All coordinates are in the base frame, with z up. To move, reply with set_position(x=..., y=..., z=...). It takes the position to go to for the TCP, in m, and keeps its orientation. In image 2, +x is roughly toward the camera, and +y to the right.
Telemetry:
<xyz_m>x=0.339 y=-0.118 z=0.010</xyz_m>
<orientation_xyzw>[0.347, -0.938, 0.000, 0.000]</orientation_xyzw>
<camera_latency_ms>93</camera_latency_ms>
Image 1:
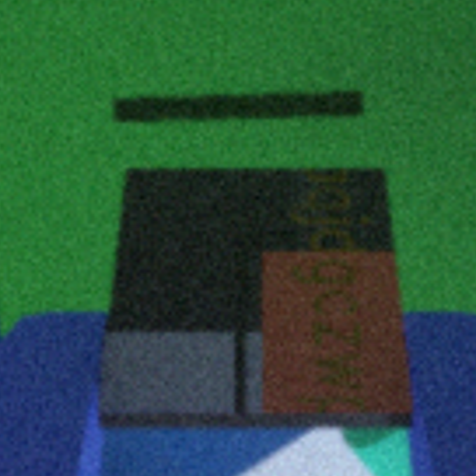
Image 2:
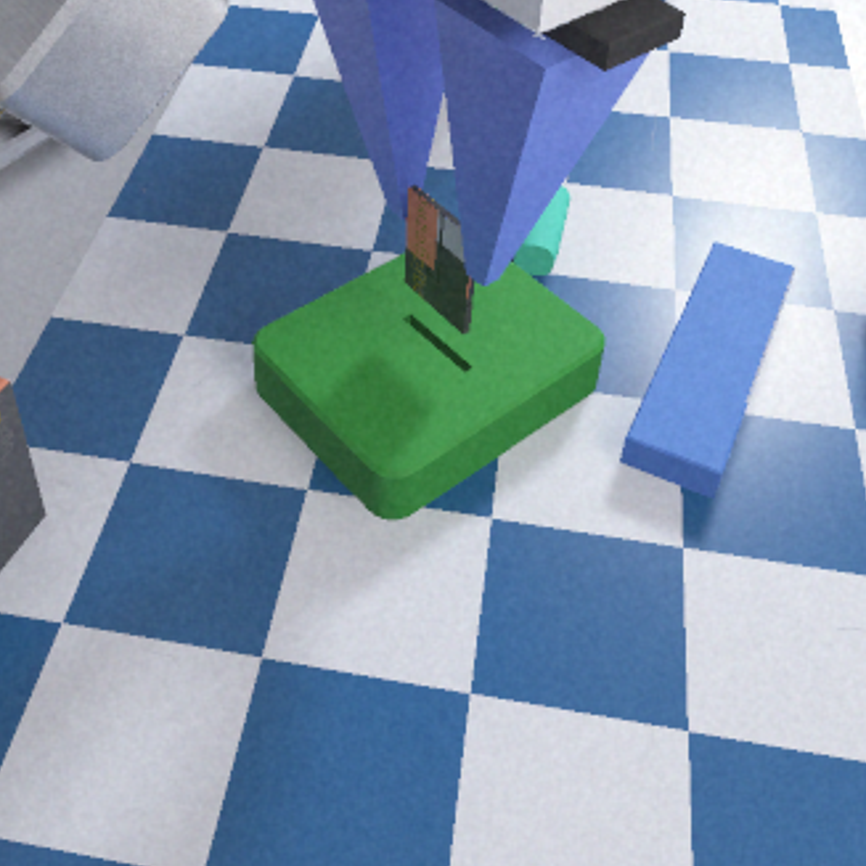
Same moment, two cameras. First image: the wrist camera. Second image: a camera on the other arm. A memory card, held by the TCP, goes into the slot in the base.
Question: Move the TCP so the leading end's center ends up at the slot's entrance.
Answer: set_position(x=0.341, y=-0.117, z=-0.001)

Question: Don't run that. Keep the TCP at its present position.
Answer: set_position(x=0.339, y=-0.118, z=0.010)
